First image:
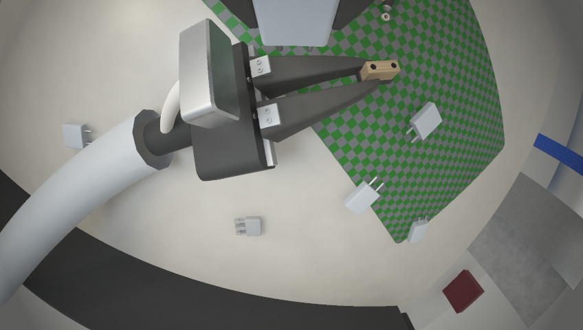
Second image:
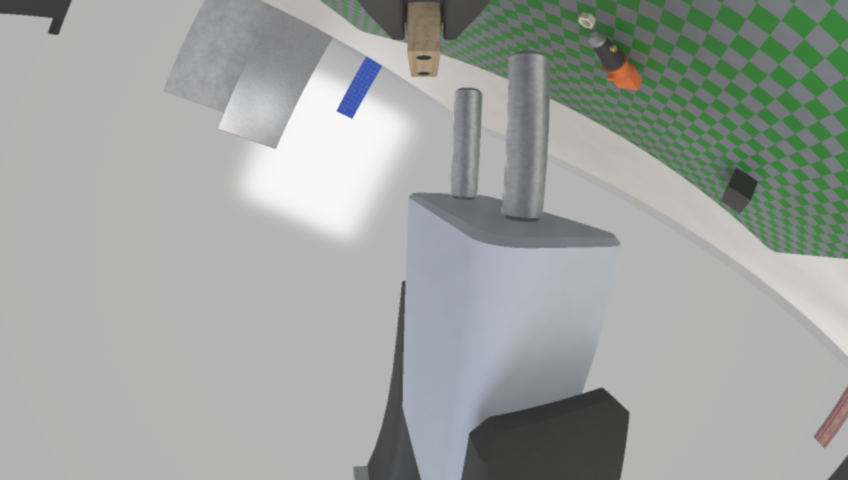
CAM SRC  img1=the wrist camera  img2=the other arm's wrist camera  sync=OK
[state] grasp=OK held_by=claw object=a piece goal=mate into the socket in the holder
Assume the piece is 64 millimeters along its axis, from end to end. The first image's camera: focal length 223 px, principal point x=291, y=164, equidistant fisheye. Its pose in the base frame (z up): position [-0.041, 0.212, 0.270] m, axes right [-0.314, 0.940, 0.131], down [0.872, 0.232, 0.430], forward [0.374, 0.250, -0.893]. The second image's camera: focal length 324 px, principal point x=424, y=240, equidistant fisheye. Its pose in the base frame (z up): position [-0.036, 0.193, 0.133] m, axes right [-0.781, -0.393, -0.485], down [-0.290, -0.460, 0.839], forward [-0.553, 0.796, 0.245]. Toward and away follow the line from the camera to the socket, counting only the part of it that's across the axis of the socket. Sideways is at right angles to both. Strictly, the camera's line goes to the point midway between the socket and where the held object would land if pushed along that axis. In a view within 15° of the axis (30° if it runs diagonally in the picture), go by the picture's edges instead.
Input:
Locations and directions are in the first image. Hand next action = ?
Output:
Swing the piece's tail end 2.1° to the far side, pivoting on its tip. Twist it 12.0° counterclockwise, as seen from its tail end. Move the piece 63.6 mm right and 32.6 mm to the far side. Then slide it straight in.
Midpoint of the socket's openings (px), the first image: x=383, y=65
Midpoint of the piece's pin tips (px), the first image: x=294, y=49
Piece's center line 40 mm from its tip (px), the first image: x=295, y=12
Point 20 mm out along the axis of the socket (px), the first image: x=393, y=54
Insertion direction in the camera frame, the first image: [0.01, 0.04, 1.00]
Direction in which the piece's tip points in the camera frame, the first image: [0.00, 0.00, 1.00]
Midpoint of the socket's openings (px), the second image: x=423, y=66
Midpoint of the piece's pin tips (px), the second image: x=493, y=75
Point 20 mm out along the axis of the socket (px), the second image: x=423, y=121
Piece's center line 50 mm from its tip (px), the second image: x=464, y=403
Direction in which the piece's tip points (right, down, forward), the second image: [0.05, -0.97, -0.23]
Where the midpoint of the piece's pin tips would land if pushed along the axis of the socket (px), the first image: x=294, y=65

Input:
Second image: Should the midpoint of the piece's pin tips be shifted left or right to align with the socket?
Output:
Left

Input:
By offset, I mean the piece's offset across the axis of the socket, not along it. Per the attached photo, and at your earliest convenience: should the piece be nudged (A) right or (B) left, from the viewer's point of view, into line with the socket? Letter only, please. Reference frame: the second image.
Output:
B
